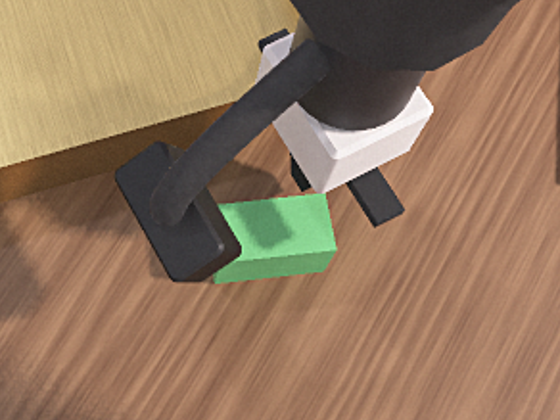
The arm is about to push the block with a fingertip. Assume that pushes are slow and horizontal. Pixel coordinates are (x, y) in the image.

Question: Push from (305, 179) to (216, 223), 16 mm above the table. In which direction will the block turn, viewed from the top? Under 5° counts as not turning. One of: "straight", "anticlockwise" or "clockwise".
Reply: anticlockwise
